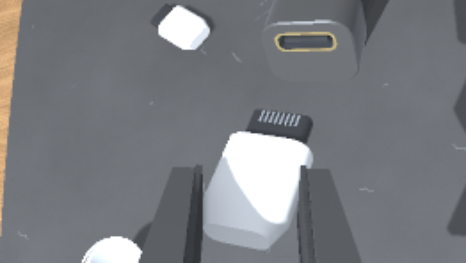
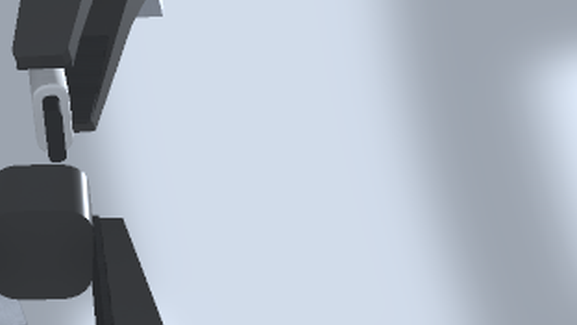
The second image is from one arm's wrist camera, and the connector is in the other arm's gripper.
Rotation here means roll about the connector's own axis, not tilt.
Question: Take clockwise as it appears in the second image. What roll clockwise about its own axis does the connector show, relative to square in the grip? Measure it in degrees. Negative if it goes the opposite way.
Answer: 11

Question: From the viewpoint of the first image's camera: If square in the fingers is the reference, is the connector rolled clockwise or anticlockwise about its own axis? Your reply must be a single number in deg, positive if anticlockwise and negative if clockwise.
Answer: 11

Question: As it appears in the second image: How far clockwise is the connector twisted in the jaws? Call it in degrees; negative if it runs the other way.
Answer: 11

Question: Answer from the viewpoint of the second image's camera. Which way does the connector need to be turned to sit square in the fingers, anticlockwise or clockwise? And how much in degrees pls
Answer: anticlockwise, 11 degrees
